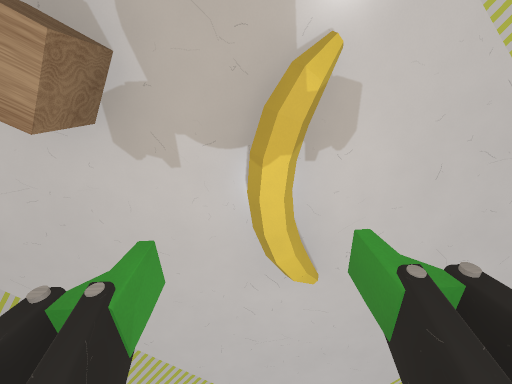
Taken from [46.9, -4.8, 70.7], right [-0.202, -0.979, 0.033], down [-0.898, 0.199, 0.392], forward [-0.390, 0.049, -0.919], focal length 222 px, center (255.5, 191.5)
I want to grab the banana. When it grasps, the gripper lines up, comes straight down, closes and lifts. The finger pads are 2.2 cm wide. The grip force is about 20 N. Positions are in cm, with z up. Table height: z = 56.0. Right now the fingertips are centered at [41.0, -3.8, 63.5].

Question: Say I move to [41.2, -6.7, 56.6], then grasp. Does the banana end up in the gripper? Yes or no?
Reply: Yes

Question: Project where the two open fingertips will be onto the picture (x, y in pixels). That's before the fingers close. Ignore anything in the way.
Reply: [237, 182] and [350, 177]

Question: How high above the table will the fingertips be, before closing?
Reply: 0.6 cm
